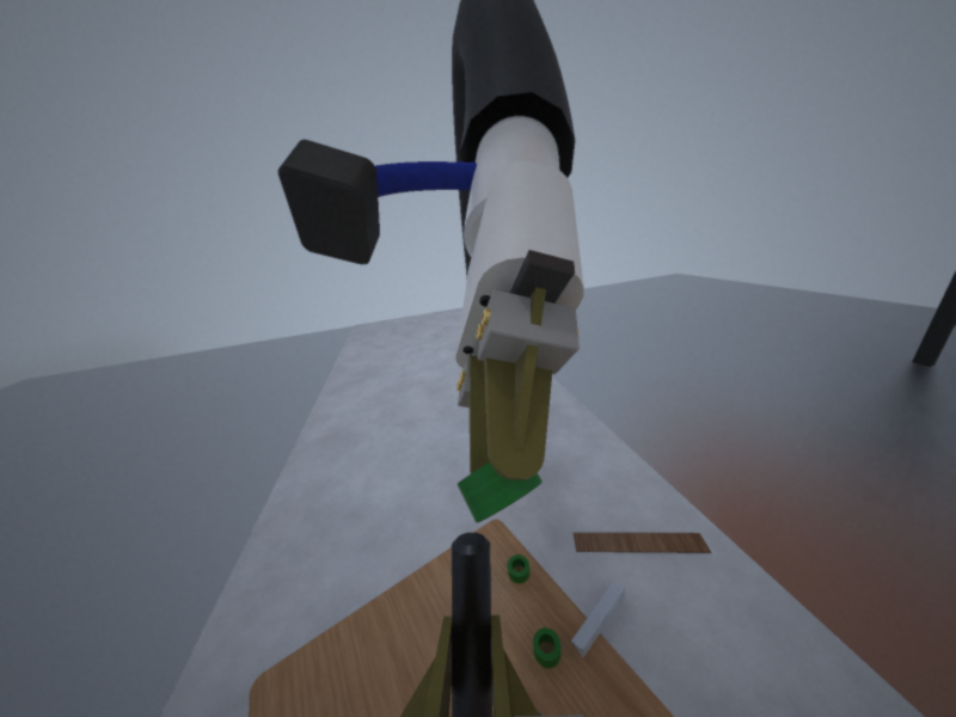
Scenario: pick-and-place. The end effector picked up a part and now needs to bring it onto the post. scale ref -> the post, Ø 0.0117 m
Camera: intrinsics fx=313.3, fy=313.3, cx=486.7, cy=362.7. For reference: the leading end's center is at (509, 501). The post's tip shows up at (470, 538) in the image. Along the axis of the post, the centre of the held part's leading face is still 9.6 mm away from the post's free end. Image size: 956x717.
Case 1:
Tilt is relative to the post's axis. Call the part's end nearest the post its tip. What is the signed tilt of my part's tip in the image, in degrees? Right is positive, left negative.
29°

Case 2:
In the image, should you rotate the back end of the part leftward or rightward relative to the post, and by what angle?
Rightward, 29°

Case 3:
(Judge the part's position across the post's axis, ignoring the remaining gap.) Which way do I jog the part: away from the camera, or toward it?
toward

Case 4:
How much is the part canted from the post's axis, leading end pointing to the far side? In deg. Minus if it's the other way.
-17

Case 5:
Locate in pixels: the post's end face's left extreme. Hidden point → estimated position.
(456, 538)

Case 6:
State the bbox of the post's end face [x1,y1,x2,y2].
[456, 532, 484, 545]

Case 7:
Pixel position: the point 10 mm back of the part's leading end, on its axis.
(493, 472)

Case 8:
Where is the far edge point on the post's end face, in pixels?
(471, 532)

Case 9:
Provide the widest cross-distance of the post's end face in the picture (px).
28

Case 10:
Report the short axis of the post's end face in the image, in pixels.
13

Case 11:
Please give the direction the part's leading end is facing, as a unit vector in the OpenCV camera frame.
[0.49, 0.81, -0.32]

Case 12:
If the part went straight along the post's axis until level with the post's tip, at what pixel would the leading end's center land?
(510, 534)

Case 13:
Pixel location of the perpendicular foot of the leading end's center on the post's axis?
(470, 505)
